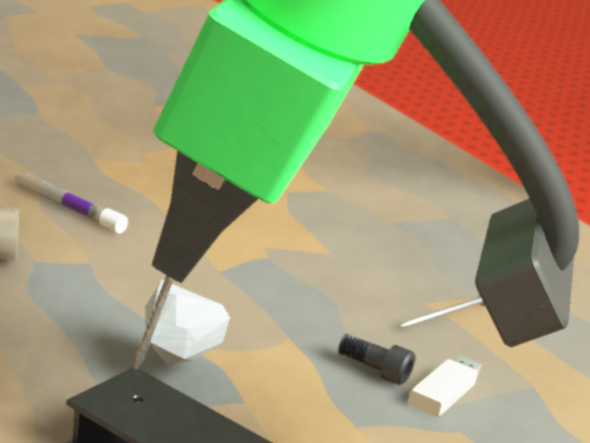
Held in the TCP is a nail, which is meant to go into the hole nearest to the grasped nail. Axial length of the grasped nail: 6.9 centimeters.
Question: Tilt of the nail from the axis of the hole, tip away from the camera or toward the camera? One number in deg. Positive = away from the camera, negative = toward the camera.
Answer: -13
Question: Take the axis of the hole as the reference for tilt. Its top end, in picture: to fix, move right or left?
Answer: left
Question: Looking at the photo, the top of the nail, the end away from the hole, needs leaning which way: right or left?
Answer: left
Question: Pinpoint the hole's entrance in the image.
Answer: (138, 399)
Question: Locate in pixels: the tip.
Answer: (135, 369)
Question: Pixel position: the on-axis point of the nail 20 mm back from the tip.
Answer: (150, 328)
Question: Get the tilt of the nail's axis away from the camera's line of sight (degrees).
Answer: 72
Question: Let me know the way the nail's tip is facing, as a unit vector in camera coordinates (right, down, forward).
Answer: [-0.33, 0.87, 0.35]
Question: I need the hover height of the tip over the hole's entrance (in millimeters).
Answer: 14.6
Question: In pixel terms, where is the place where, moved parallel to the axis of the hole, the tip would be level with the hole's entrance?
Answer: (132, 397)
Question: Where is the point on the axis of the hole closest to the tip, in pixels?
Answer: (141, 370)
